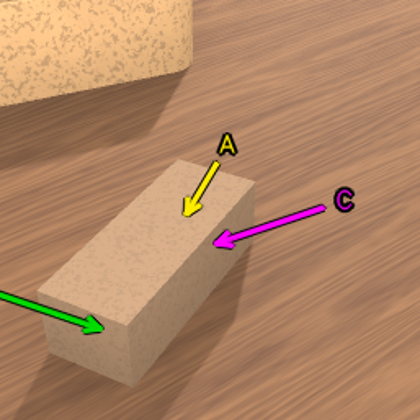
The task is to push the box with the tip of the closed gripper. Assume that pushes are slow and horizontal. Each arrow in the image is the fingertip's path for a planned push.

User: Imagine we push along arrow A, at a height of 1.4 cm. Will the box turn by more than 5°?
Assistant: No
